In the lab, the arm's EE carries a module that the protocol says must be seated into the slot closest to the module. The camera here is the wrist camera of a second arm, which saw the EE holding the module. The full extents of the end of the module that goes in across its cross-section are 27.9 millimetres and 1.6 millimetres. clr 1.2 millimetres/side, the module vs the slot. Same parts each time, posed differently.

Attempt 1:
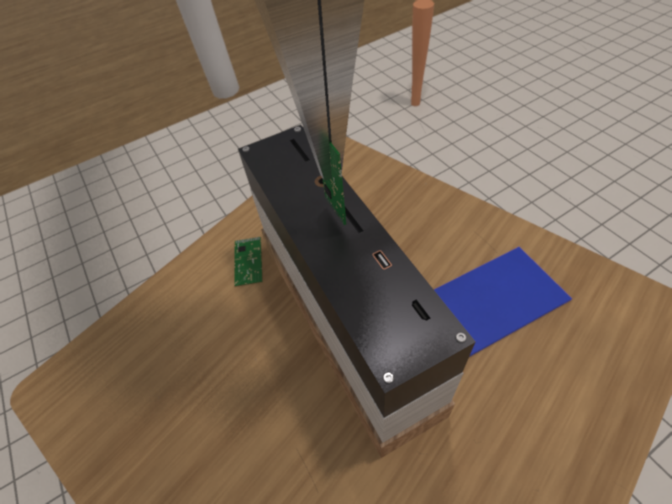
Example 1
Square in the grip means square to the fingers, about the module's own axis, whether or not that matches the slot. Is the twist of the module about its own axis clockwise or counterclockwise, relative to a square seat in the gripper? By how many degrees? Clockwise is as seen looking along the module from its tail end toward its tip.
0°
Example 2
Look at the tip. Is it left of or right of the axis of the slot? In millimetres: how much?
left, 9.1 mm

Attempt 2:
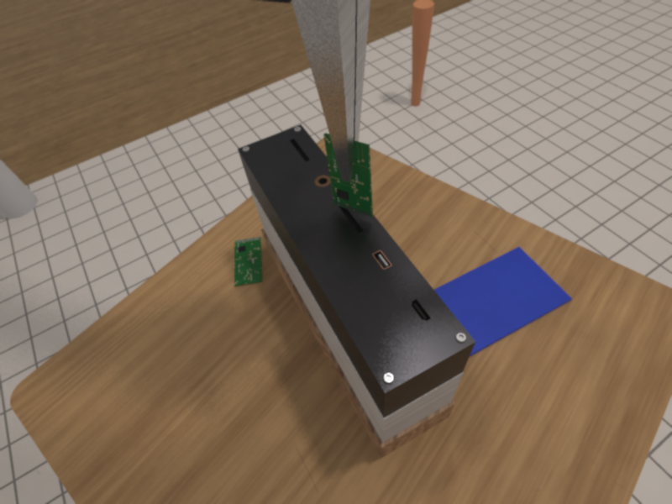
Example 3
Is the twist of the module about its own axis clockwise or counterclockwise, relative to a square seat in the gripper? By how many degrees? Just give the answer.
clockwise, 8°
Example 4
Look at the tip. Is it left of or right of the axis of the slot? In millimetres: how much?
right, 2.5 mm

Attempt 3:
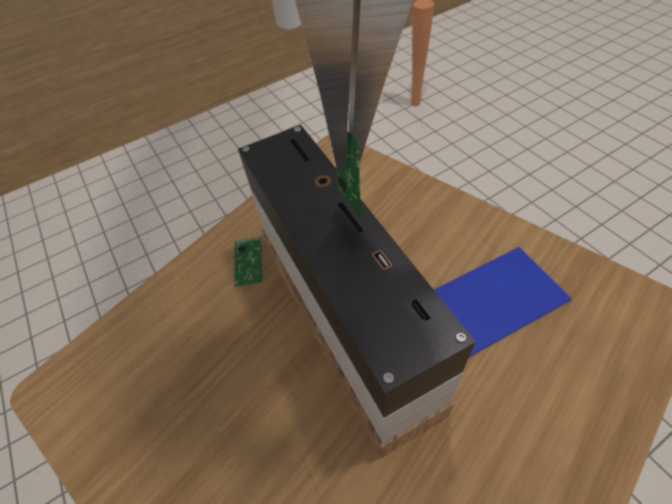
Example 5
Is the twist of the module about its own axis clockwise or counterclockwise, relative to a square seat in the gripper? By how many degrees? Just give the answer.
counterclockwise, 16°
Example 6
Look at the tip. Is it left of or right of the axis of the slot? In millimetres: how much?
right, 0.2 mm

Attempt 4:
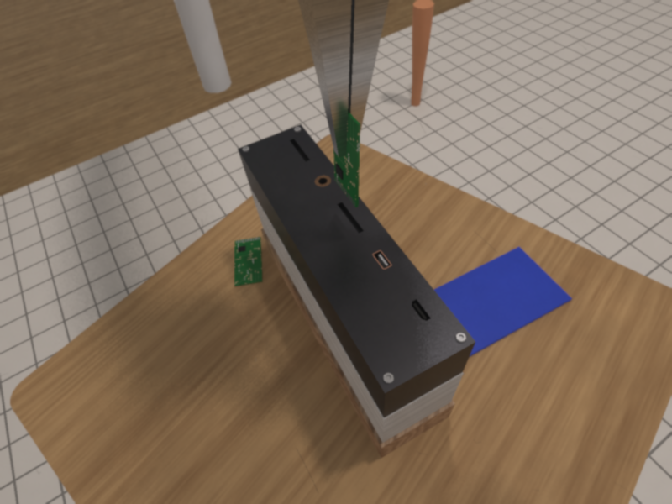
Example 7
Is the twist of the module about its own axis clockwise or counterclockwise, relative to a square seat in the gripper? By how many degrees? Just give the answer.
0°
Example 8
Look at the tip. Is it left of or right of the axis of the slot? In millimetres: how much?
left, 1.3 mm

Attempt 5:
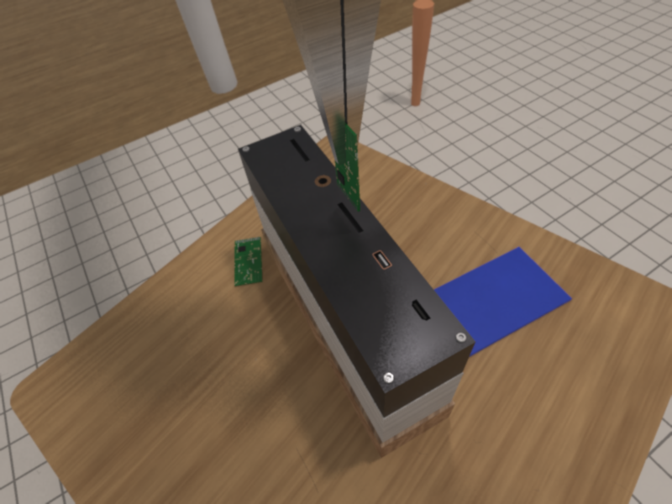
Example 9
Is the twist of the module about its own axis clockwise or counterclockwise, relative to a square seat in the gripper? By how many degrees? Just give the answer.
0°
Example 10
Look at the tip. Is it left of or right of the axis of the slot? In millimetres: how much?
0.0 mm
